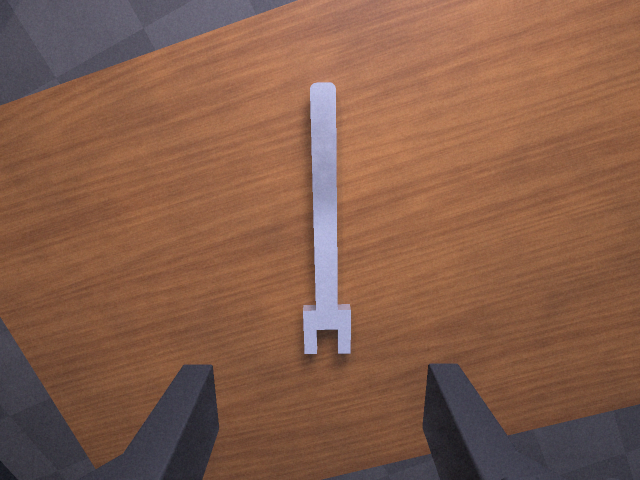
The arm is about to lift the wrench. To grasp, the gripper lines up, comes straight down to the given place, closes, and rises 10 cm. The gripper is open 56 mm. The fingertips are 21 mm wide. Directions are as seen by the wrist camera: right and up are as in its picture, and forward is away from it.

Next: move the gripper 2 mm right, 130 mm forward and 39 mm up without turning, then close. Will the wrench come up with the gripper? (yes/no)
yes

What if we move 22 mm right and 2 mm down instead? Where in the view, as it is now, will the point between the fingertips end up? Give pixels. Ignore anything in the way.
(401, 404)

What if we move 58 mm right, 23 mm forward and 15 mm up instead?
(496, 323)
